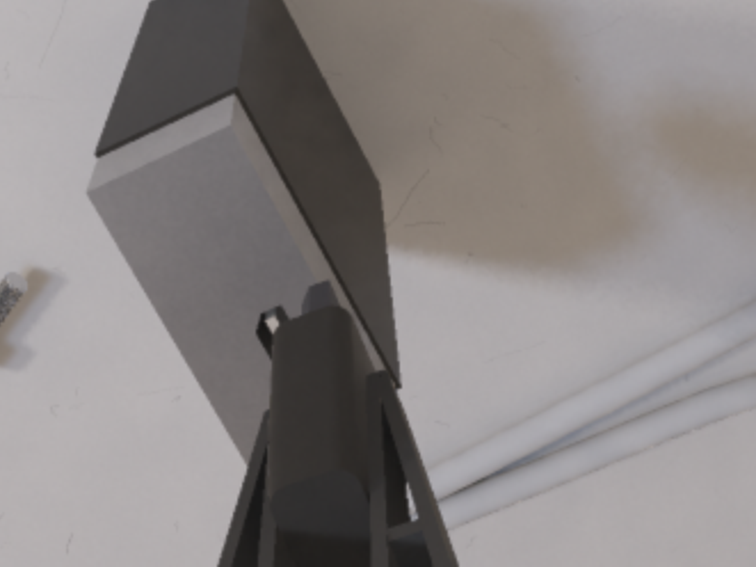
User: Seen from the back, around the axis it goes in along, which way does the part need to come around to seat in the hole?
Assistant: Counterclockwise
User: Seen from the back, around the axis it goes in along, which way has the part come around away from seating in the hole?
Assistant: Clockwise
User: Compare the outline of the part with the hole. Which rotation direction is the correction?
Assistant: Counterclockwise
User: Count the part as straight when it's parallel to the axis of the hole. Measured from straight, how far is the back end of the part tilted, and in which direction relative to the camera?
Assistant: 2°, away from the camera
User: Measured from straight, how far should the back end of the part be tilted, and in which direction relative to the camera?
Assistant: 2°, toward the camera
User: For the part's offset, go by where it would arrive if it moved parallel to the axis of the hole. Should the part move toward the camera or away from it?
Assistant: away
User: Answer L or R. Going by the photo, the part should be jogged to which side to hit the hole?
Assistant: L
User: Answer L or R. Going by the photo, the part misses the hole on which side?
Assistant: R
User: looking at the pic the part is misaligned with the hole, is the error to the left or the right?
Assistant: to the right
